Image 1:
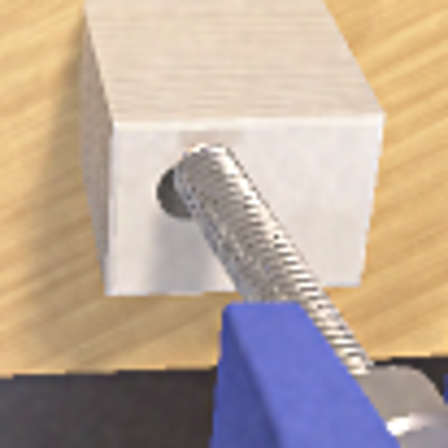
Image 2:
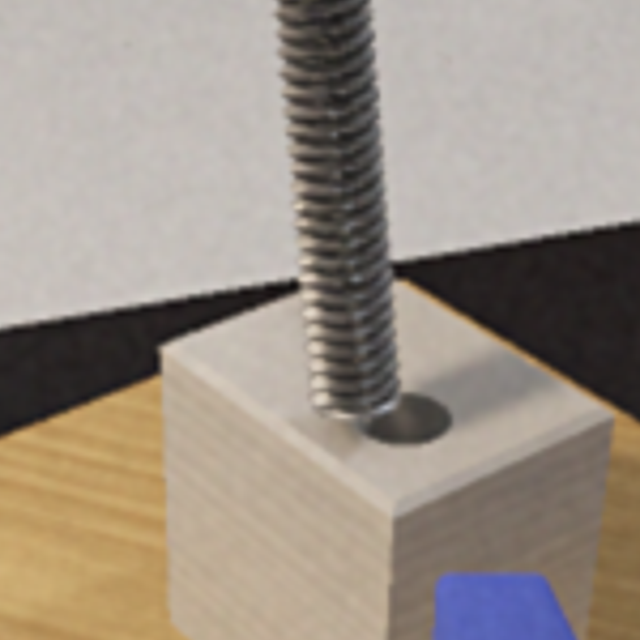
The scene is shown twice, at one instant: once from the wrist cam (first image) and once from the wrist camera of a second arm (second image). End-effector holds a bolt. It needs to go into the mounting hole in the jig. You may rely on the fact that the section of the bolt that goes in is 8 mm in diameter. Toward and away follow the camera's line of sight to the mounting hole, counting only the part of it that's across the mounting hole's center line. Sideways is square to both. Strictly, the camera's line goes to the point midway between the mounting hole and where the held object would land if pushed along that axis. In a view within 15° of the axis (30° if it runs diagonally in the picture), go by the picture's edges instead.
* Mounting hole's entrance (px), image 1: (191, 190)
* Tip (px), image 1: (202, 169)
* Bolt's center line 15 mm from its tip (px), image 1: (249, 241)
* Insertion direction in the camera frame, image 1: [0.00, -0.59, 0.81]
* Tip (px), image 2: (356, 403)
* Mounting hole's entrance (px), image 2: (402, 418)
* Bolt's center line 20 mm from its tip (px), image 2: (337, 177)
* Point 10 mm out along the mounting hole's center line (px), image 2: (408, 319)
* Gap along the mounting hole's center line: 3.3 mm
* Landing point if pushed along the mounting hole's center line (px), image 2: (354, 435)
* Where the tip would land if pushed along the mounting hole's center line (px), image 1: (198, 155)
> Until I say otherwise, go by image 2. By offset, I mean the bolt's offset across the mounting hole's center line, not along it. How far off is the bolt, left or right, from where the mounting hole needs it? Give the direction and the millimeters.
4.1 mm left
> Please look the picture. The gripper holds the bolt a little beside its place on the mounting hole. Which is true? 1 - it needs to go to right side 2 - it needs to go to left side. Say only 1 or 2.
1
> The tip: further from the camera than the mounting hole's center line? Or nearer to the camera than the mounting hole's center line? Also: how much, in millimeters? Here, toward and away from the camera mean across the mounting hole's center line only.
2.9 mm nearer
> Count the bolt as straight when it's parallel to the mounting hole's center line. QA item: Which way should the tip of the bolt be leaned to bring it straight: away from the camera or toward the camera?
The tip should be leaned 8.2° away from the camera.
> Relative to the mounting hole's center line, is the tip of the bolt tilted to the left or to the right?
Right
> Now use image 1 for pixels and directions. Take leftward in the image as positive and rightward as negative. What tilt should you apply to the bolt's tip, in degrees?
-9.6°
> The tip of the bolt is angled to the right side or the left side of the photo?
It is angled to the left side.
